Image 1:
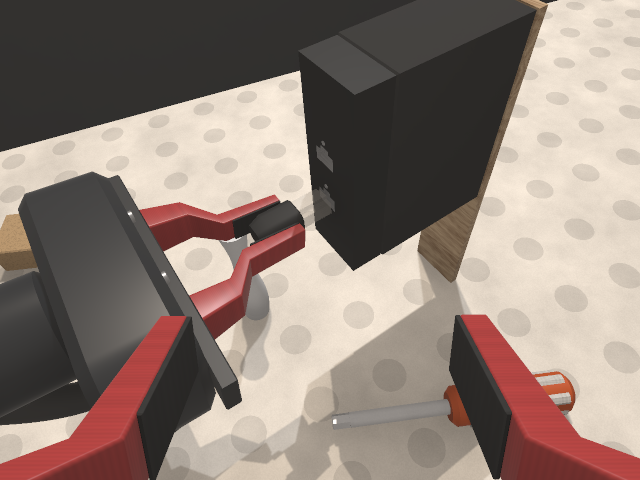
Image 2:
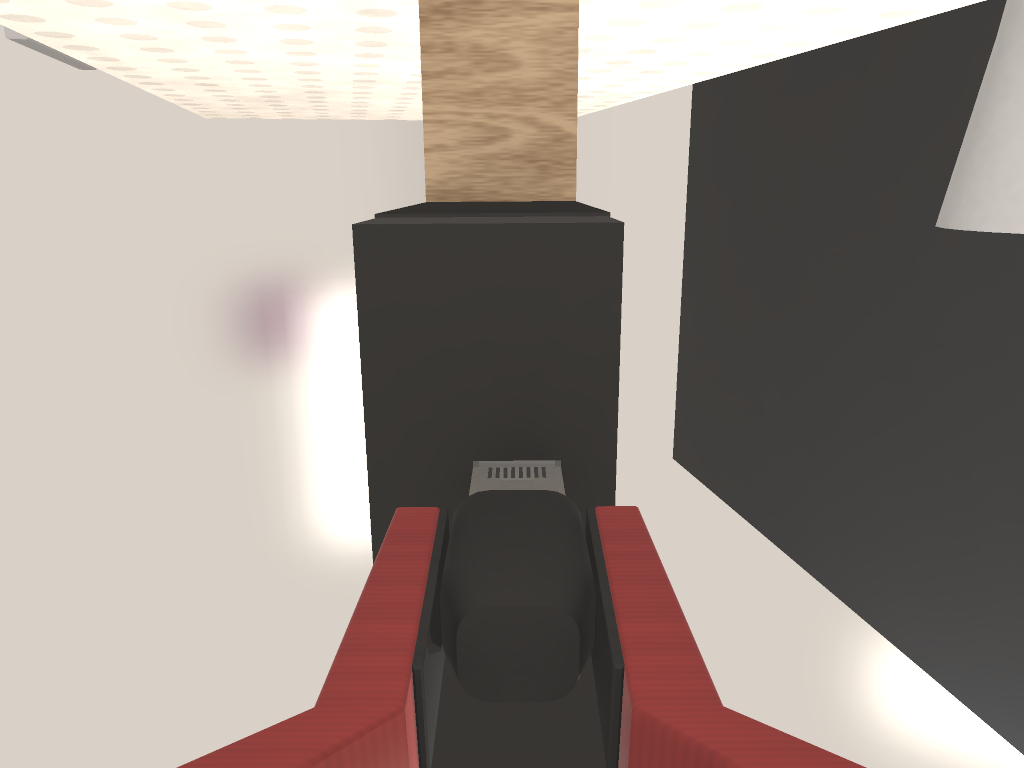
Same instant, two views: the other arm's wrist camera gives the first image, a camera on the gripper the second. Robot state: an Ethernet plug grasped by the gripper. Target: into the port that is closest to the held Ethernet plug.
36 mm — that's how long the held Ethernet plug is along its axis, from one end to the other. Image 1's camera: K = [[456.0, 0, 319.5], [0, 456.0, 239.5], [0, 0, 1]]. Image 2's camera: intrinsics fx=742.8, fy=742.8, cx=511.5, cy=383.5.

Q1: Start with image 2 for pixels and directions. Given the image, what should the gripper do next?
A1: It's lined up and straight, so push it straight in.
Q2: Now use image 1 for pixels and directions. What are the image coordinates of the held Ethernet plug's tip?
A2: (324, 200)
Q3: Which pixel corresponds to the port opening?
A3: (327, 199)
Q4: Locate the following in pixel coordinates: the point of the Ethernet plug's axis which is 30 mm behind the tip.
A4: (267, 231)
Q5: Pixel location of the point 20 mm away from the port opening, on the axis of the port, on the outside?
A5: (290, 219)
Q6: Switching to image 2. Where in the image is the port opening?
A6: (517, 484)
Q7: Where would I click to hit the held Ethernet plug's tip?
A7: (517, 489)
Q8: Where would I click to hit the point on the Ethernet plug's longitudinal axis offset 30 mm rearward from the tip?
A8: (517, 615)
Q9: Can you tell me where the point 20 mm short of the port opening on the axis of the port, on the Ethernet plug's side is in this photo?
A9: (517, 556)
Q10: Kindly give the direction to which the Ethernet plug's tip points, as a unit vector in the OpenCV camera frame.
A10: [0.00, -0.26, 0.96]
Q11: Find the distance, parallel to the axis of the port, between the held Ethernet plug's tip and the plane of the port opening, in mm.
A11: 1.6 mm
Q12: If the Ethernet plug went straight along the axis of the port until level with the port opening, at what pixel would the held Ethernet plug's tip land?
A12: (517, 484)
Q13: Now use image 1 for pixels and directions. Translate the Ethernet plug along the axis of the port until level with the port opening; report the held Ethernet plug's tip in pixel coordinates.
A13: (327, 199)
